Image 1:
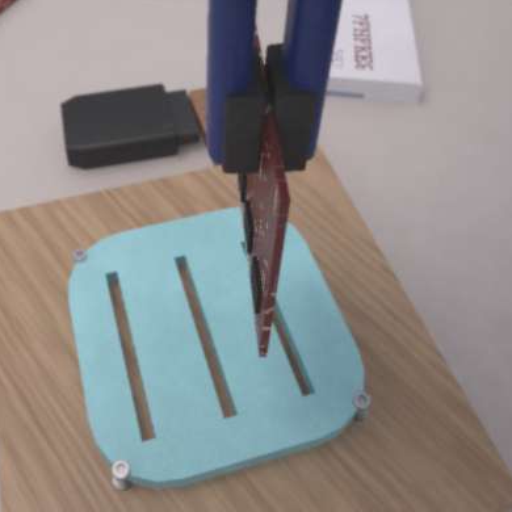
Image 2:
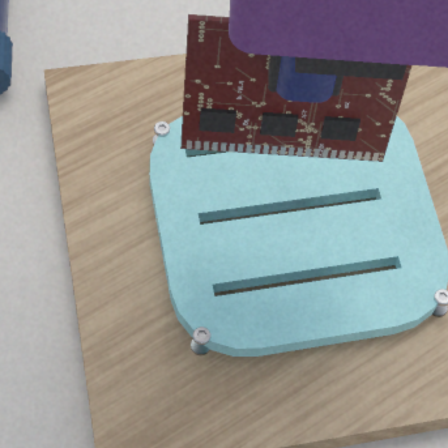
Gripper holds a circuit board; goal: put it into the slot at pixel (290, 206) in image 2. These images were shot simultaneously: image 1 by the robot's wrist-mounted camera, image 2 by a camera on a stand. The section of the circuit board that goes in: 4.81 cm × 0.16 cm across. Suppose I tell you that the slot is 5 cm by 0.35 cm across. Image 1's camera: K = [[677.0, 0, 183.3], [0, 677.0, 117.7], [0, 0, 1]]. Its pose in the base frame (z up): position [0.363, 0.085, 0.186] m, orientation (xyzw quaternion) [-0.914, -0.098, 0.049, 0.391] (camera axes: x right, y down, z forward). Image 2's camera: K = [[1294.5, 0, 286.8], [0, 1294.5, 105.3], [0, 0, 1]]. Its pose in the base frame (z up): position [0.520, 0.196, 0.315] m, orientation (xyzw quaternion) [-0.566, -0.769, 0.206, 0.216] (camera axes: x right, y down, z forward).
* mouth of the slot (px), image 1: (202, 329)
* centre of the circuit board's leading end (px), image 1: (250, 257)
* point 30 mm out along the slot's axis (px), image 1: (203, 266)
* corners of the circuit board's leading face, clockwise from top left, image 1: (236, 179), (243, 179), (266, 354), (258, 355)
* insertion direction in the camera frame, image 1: [0.01, 0.72, 0.69]
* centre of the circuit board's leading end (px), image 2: (282, 152)
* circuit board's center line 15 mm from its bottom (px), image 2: (288, 117)
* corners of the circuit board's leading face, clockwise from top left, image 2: (182, 143), (380, 156), (380, 162), (182, 149)
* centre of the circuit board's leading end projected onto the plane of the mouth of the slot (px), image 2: (266, 238)
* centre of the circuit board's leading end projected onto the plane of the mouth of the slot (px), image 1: (241, 348)
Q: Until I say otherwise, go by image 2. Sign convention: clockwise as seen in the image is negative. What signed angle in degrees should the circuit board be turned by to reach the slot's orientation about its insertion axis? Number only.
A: 13
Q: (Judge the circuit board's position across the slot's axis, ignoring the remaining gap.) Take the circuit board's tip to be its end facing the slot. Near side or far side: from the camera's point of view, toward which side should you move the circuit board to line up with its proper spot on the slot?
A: Far side
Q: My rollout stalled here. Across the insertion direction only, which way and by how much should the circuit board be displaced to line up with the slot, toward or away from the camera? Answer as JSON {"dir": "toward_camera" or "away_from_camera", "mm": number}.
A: {"dir": "away_from_camera", "mm": 11}
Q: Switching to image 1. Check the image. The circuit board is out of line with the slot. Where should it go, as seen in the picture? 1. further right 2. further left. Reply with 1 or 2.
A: 2
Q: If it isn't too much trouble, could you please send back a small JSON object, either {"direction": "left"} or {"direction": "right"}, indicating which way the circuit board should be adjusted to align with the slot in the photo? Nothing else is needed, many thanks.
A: {"direction": "left"}
